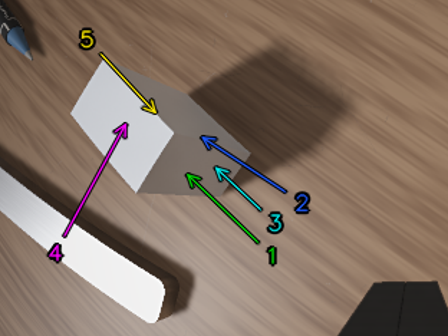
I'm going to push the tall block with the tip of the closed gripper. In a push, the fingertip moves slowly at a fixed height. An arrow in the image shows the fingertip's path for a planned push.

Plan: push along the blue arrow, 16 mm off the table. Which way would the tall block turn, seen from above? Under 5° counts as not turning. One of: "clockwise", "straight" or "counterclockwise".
counterclockwise
